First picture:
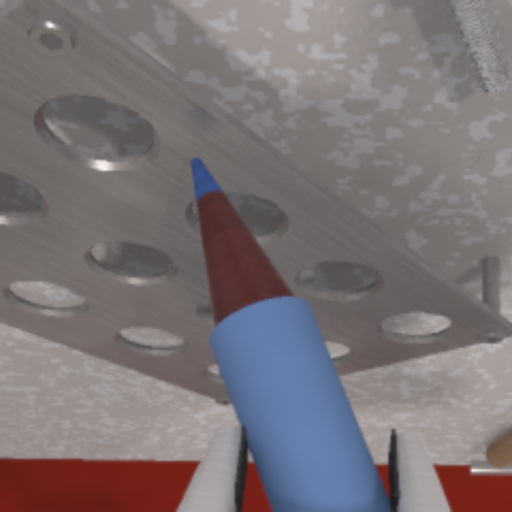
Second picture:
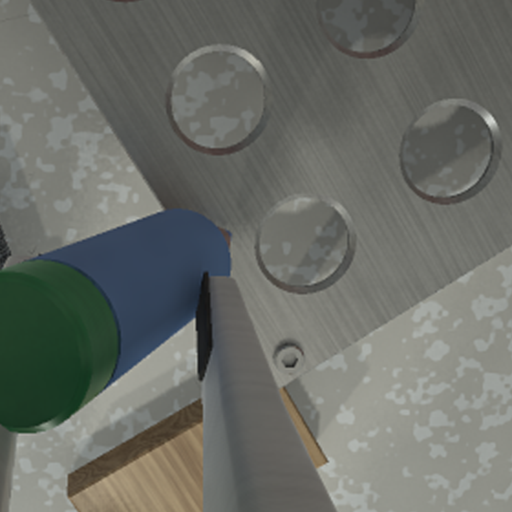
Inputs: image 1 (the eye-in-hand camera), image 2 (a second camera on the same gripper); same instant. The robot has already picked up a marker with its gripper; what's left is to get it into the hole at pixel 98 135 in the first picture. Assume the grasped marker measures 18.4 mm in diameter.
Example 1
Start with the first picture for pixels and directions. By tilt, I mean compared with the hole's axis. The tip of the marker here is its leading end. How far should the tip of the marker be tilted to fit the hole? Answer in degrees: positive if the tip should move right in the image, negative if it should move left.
+22°
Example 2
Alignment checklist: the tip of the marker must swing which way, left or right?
right
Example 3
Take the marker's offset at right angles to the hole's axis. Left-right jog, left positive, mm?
17.2 mm
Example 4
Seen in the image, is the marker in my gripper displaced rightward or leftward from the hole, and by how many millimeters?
Rightward, 17.2 mm
